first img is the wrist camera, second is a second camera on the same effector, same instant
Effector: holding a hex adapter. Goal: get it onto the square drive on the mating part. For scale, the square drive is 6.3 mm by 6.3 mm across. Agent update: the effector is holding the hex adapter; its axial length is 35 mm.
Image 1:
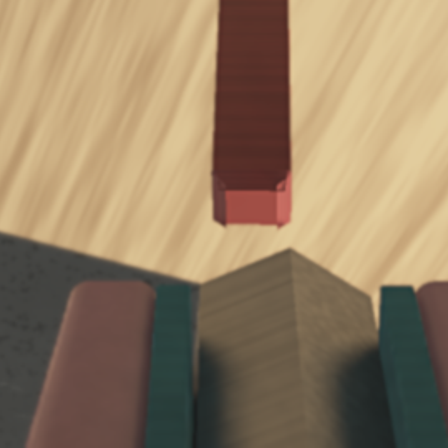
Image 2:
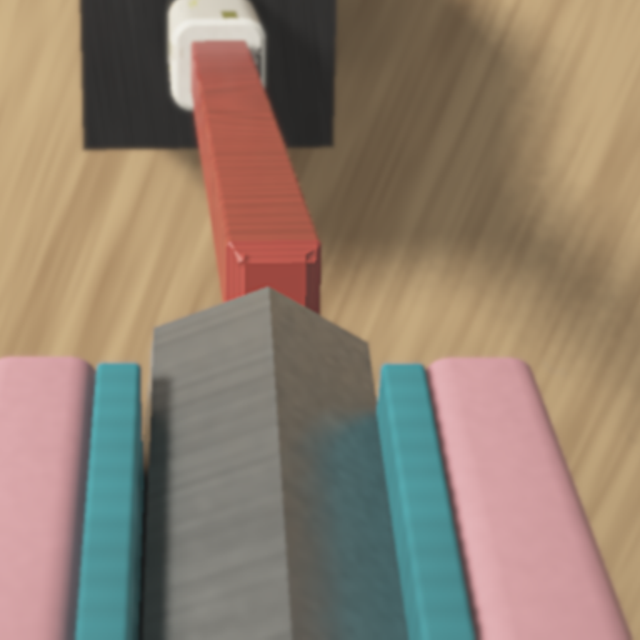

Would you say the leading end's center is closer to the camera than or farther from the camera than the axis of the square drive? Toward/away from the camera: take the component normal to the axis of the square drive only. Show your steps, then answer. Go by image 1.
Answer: Image 1: leading end at (281, 330), square drive at (251, 208)
Image 2: leading end at (254, 377), square drive at (275, 291)
Let g be the gap along the axis, d the offset away from image 1's camera, and s the offset to the right in image 1
s ≈ 2.3 mm
In image 1 it looks 8.6 mm out along the axis: 0.75 g + 0.67 d - 0.01 s = 8.6
In image 2 it looks 4.5 mm out along the axis: 0.35 g - 0.91 d - 0.23 s = 4.5
Solving: g = 12.2 mm, d = -0.8 mm
So: closer
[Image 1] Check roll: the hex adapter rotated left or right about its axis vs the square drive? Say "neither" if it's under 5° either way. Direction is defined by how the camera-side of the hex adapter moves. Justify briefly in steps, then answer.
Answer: Across its leading end, its midline runs from (199, 363) to (365, 296)
Matched to the square drive, that would run from (189, 330) to (373, 330)
So it's rolled about 25° left
So: left
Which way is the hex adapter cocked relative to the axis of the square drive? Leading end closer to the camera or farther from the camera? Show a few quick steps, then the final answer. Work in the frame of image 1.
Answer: If it were straight, the hex adapter would be seen about 53° from end-on
It's seen about 33° from end-on
Its rear end leans 53 - 33 = 20° closer to the camera, so its leading end points farther from the camera
So: farther
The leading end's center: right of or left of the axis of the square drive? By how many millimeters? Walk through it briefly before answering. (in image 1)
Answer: Leading end at (281, 330), square drive at (251, 208)
Gap along the axis ≈ 12.3 mm
Pushed straight on, it lands at (280, 202)
Its miss has a component of 28.9 px right
Scale that way ≈ 12.74 px/mm
Offset = 28.9 / 12.74 = 2.3 mm
So: right, 2.3 mm
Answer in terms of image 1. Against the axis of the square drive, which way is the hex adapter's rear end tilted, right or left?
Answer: right
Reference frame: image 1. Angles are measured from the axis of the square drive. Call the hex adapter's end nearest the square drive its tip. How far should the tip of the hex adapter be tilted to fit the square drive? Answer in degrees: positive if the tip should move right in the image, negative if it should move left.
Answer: +2°
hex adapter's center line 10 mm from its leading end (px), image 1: (287, 416)
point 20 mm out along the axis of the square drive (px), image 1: (248, 428)
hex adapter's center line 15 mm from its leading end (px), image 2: (264, 584)
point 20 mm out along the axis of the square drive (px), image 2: (307, 422)
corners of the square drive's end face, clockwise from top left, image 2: (235, 254), (315, 253), (314, 328), (235, 329)
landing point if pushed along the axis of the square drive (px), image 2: (240, 303)
